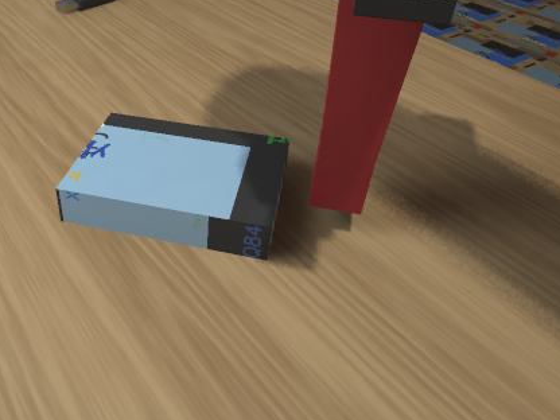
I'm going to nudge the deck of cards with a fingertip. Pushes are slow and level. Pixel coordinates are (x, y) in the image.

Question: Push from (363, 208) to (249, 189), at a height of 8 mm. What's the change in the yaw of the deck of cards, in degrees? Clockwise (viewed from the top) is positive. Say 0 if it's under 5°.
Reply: 0
